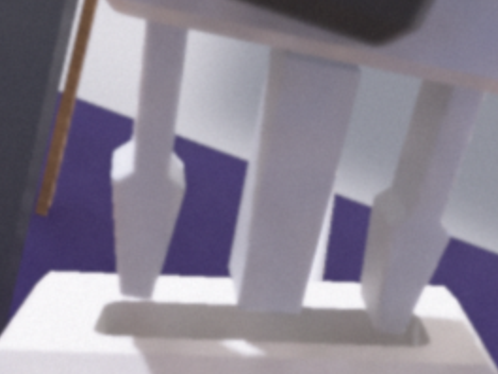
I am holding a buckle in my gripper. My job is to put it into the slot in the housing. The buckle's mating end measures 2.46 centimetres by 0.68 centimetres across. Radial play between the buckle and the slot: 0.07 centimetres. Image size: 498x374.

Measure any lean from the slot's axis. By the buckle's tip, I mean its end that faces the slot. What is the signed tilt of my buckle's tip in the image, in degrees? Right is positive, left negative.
-10°
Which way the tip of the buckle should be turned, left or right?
It should be turned to the right.
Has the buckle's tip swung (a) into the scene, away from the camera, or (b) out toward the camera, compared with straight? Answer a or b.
a
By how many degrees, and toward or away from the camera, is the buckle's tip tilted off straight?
6 degrees, away from the camera.
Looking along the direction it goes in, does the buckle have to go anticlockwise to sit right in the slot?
No
